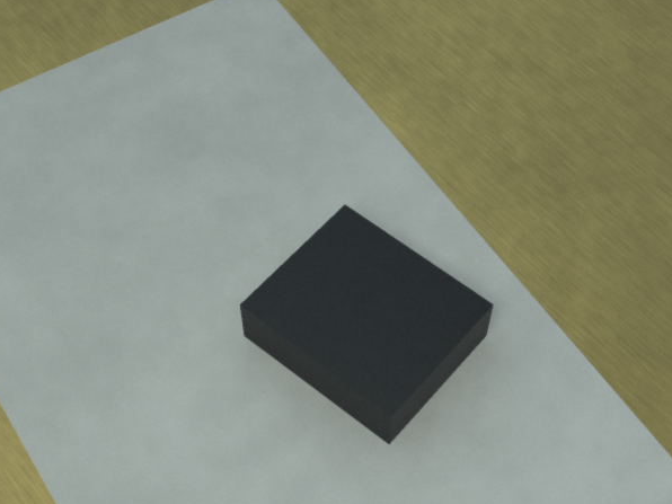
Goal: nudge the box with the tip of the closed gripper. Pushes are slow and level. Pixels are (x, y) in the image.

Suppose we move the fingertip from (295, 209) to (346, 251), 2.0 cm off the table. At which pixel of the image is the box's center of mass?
(366, 320)

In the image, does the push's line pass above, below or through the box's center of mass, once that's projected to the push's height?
Above it

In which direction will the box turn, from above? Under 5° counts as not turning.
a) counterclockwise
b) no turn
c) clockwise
c
